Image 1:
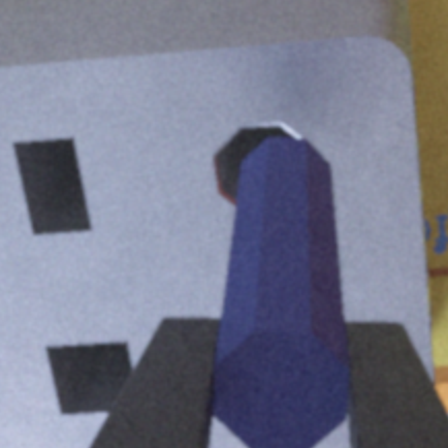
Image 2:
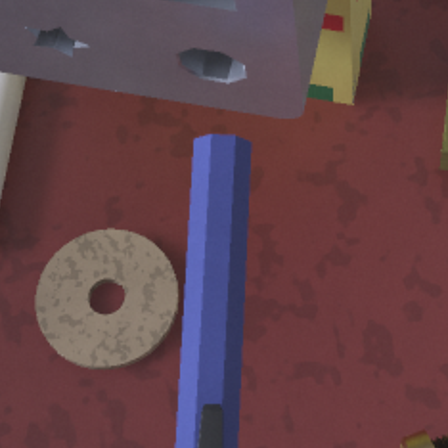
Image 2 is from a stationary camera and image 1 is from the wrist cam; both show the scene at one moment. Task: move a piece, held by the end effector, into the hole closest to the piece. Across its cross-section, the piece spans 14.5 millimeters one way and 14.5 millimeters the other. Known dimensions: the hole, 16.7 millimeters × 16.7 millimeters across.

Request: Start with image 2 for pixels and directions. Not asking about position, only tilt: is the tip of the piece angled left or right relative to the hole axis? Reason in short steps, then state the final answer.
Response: Tip at (222, 144)
50 mm back along its center line: (212, 341)
If it were straight, that would be at (176, 334)
The difference has a component of 36.2 px right
At about 4.18 px/mm, that's 36.2 / 4.18 = 8.7 mm
Its tail end leans asin(8.7 / 50) = 10° that way, so its tip points left
Answer: left
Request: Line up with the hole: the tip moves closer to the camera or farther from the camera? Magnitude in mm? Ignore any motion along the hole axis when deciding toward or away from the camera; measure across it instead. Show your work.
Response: Image 2: tip at (222, 144), hole at (211, 65)
Image 1: tip at (285, 181), hole at (265, 171)
Let g be the gap along the axis, d the offset away from image 2's camera, and s the offset to the right in image 2
s ≈ 7.5 mm
In image 2 it looks 18.5 mm out along the axis: 0.91 g + 0.41 d = 18.5
In image 1 it looks 3.5 mm across the axis (right is positive): 1.0 d - 0.07 s = 3.5
Solving: g = 18.5 mm, d = 4.0 mm
Answer: closer, 4.0 mm
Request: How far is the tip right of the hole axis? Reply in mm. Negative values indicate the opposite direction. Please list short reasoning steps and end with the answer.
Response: Tip at (222, 144), hole at (211, 65)
Gap along the axis ≈ 18.5 mm
Pushed straight in, it lands at (238, 79)
Its miss has a component of 29.3 px right
Scale that way ≈ 3.9 px/mm
Offset = 29.3 / 3.9 = 7.5 mm
Answer: +7.5
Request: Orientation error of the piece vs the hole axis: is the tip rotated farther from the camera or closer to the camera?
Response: closer
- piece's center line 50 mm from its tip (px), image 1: (283, 289)
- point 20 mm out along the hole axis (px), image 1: (257, 223)
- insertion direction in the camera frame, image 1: [0.06, -0.50, 0.87]
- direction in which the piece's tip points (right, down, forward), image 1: [0.01, -0.34, 0.94]
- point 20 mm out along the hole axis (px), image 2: (193, 136)
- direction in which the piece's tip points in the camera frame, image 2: [0.02, -0.93, 0.37]
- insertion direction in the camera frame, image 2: [0.19, -0.89, 0.42]
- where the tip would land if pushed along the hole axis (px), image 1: (292, 134)
